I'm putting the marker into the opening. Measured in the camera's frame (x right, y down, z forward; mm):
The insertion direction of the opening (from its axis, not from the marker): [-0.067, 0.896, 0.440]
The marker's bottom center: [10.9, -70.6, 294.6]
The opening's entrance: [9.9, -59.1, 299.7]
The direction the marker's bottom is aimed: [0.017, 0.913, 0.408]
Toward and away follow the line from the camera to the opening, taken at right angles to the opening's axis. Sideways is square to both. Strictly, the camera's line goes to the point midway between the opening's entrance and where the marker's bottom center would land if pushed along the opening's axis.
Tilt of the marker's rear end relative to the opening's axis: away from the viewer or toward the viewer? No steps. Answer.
Away
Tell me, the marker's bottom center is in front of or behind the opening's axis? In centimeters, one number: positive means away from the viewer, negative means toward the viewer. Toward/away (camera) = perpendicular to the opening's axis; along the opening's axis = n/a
0.05
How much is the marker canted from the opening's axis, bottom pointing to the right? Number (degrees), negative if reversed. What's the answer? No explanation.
5
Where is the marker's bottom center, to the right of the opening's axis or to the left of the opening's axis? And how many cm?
Right, 0.02 cm
